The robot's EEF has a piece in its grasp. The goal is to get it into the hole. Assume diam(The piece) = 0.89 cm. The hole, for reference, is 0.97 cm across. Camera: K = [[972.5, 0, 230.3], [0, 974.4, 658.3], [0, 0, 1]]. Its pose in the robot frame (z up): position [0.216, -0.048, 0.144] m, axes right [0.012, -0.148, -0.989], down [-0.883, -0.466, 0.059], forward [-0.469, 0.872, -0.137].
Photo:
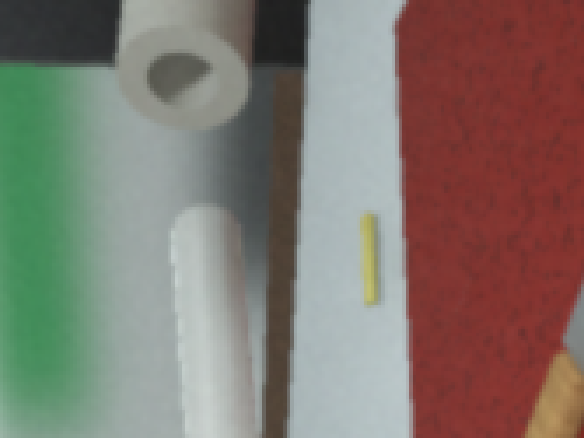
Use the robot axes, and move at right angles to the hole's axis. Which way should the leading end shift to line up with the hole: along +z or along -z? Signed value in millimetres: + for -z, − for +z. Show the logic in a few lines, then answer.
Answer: Move right ≈ -4.5 mm, along [-0.10, -0.12, -0.99]
Move to the far side ≈ -1.2 mm, along [-0.63, 0.77, -0.03]
z: -4.5 × -0.99 + -1.2 × -0.03 = 4.5 mm
=> -4.5

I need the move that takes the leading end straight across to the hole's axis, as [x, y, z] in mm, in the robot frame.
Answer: [1.2, -0.4, 4.5]

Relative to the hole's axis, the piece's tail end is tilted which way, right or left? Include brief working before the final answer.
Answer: Leading end at (205, 224)
20 mm back along its center line: (216, 365)
If it were straight, that would be at (194, 364)
The difference has a component of 22.3 px right
At about 7.86 px/mm, that's 22.3 / 7.86 = 2.8 mm
Its tail end leans asin(2.8 / 20) = 8° that way, so its leading end points left
=> right

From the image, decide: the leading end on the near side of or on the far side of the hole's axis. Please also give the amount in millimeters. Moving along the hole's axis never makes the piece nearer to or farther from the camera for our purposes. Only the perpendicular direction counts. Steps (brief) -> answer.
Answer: Leading end at (205, 224), hole at (182, 81)
Gap along the axis ≈ 20.1 mm
Pushed straight in, it lands at (215, 92)
Its miss has a component of 7.1 px to the far side
Scale that way ≈ 5.74 px/mm
Offset = 7.1 / 5.74 = 1.2 mm
=> 1.2 mm to the far side

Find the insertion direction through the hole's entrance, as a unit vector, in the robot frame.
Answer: [0.77, 0.62, -0.15]
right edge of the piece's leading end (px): (235, 224)
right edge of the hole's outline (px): (218, 86)
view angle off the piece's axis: 55 degrees
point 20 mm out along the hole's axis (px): (171, 213)
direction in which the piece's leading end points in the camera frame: [-0.08, -0.98, 0.19]
